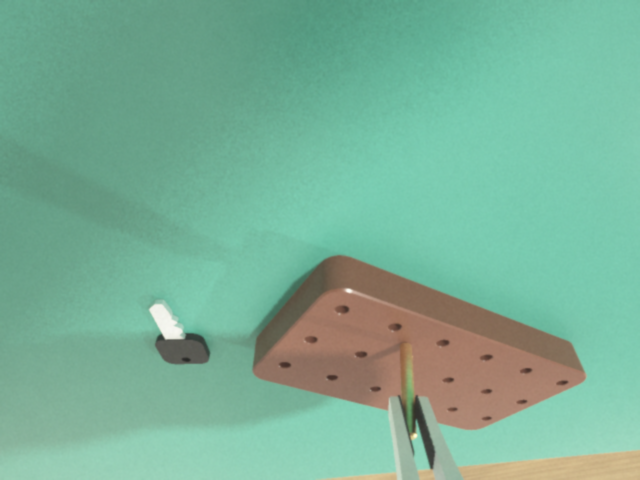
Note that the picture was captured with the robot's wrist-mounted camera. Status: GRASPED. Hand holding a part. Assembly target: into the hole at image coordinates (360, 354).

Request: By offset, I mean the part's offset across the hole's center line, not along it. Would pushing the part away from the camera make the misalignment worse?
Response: No
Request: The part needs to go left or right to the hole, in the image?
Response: Left
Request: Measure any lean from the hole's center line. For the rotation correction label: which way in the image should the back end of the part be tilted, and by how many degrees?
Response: Right, 5.4°
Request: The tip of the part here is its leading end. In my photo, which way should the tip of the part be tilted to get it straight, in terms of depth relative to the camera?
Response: Toward the camera
